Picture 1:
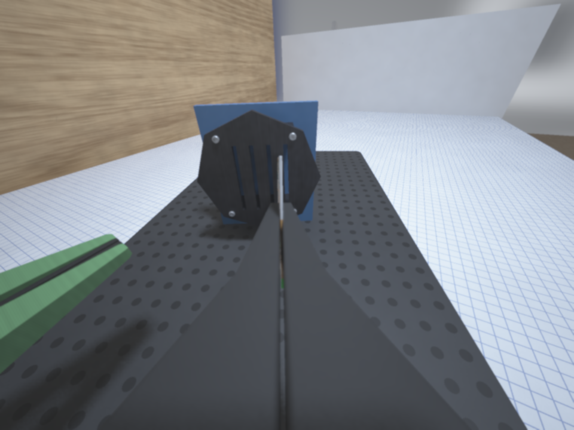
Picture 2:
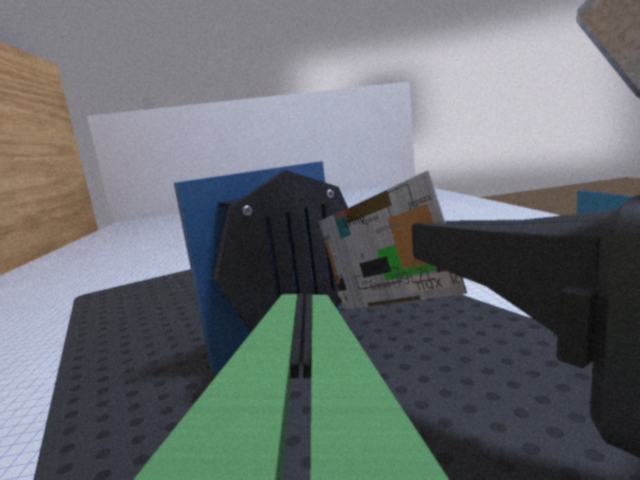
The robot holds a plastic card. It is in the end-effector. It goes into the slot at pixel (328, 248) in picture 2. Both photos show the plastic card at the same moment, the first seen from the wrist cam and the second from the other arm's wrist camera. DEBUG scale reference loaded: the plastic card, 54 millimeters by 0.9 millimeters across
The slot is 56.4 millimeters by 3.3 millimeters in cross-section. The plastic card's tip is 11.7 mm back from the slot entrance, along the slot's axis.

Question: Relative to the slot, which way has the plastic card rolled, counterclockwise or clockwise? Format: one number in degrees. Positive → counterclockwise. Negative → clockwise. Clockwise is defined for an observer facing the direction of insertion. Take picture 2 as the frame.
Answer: -2
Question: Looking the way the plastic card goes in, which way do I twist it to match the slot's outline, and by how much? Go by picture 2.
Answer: Counterclockwise, 2°
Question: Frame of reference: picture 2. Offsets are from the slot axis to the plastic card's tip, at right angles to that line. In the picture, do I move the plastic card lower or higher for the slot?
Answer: Move it higher in the picture.
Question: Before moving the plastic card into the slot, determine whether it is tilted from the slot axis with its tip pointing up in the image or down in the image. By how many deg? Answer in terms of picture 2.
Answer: 18° down
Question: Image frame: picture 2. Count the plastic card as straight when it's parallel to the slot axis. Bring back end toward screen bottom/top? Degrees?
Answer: Toward screen bottom, 18°
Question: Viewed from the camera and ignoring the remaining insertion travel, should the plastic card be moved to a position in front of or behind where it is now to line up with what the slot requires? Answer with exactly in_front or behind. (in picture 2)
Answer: behind
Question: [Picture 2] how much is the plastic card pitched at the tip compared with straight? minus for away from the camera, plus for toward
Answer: -7°
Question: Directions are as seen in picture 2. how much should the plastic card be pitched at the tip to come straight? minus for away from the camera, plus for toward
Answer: +7°
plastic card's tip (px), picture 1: (278, 193)
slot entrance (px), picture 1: (286, 179)
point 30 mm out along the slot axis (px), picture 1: (287, 197)
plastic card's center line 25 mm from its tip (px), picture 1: (279, 199)
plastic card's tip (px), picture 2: (332, 265)
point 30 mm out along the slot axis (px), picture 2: (360, 256)
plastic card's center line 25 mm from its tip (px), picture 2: (358, 257)
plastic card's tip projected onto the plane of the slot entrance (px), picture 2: (320, 261)
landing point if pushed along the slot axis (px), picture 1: (278, 186)
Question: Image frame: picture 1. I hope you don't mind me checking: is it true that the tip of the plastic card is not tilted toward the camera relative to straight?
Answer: Yes
